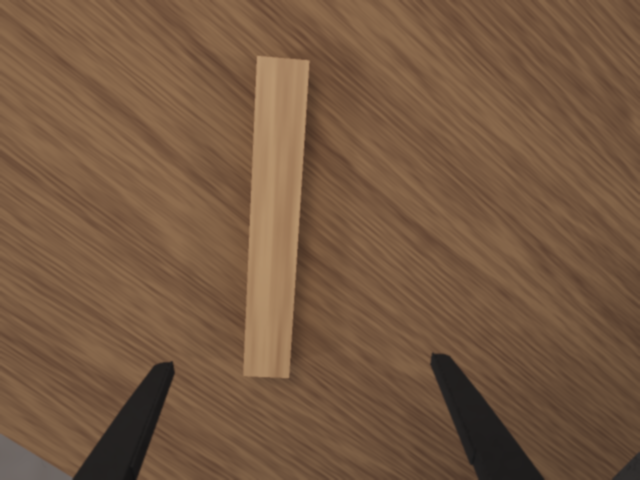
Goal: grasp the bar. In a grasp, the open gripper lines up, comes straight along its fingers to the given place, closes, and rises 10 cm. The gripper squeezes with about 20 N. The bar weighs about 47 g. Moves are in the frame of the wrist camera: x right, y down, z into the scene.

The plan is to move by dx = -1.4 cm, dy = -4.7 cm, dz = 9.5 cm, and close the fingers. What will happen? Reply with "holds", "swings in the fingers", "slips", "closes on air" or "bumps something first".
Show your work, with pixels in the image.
Open fingertips: (207, 223) and (357, 221)
Their height above the table: 1.1 cm
Way in: clear.
The fingers overlap it by 0.9 cm from their tips.
Width at the pads: 2.5 cm
Once gripped, the pads press on it about 5° from head-on.
Weight: about 47 g
Center of mass: (275, 225)
The pads can hold that.
Answer: holds

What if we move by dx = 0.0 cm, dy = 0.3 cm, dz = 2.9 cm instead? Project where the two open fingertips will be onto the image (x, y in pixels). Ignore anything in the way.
(200, 351) and (411, 345)

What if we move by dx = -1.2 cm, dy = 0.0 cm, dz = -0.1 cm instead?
(133, 368) and (392, 359)
